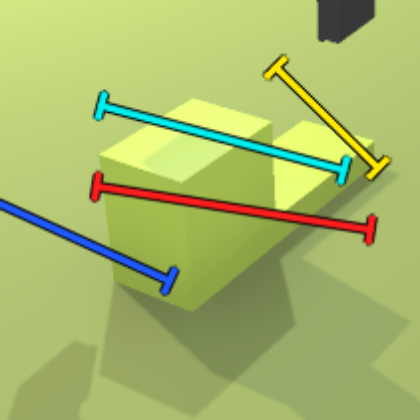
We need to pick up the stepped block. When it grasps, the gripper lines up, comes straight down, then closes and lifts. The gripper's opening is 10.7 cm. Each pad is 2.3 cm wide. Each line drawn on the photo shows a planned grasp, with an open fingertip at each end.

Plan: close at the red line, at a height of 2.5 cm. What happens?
It's held firmly, and lifts cleanly.
